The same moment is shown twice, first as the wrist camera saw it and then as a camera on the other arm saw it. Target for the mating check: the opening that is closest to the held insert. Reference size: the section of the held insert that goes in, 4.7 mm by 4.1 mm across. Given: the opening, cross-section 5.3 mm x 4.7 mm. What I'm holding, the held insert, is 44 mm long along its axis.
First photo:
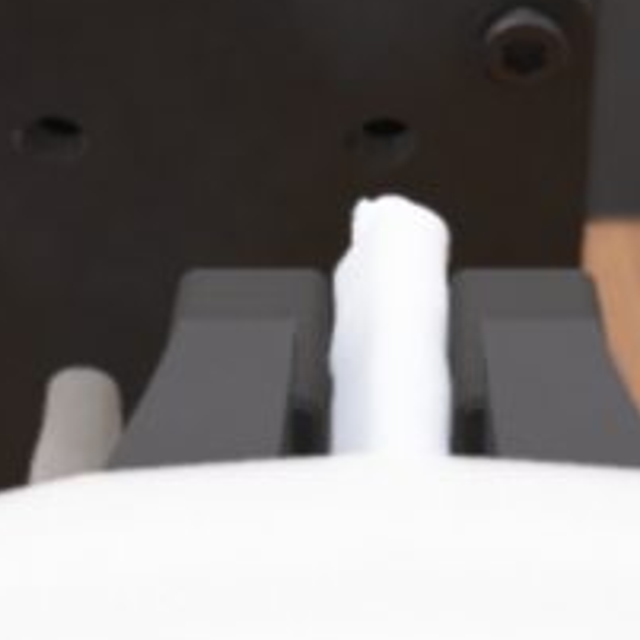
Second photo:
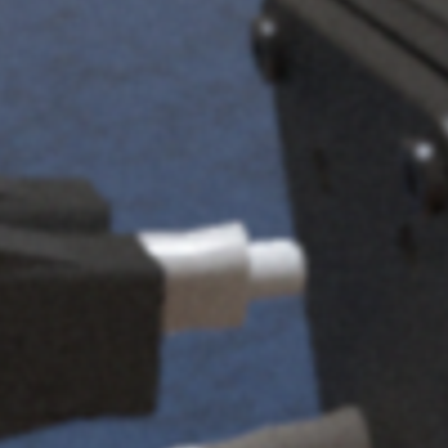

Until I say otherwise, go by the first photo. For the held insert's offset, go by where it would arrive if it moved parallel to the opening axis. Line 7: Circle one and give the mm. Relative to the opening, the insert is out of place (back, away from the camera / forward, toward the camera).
Forward, toward the camera, 0.9 mm

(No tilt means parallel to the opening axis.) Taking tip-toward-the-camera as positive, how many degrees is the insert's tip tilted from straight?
-7 degrees

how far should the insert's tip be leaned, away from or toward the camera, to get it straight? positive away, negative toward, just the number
-7°

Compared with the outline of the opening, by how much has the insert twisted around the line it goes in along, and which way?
Clockwise, 31°.

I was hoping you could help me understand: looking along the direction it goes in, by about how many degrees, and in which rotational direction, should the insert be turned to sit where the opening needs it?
31° counterclockwise
